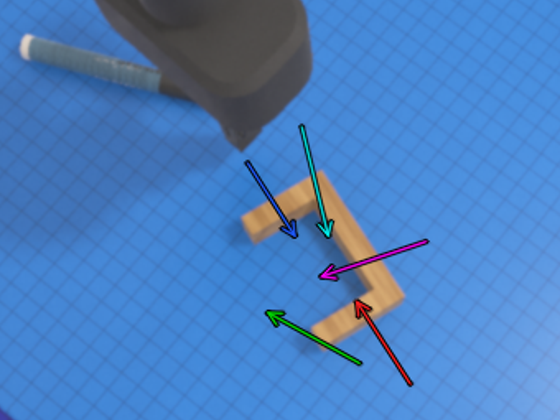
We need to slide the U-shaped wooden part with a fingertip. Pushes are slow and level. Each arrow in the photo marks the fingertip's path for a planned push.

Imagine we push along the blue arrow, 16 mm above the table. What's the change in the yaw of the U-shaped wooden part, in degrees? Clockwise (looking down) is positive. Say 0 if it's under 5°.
-15

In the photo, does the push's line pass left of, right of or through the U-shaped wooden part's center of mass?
Left of it

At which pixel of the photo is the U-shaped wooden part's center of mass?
[333, 254]

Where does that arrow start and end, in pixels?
From [247, 162] to [294, 235]
